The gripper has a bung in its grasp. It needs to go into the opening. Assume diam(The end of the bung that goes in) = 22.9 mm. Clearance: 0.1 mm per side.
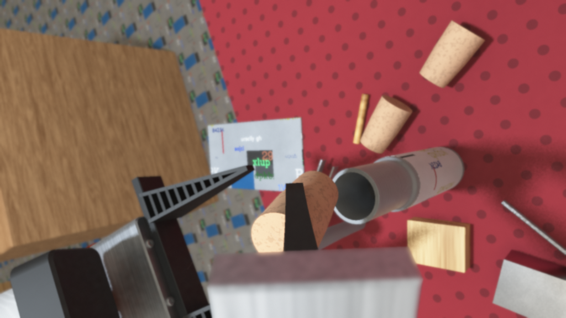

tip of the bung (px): [316, 191]
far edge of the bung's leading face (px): [298, 197]
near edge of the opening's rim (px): [374, 190]
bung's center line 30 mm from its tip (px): [289, 230]
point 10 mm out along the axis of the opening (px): [341, 199]
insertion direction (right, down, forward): [0.63, -0.09, 0.77]
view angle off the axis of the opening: 31°
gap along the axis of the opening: 26.1 mm
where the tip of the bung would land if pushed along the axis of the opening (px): [347, 182]

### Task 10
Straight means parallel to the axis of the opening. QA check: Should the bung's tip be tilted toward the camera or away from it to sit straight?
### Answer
The tip should be tilted 7° toward the camera.

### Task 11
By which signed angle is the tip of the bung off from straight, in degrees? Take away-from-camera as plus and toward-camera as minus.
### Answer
+7°

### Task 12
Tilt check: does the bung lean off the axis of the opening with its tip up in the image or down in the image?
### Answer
up
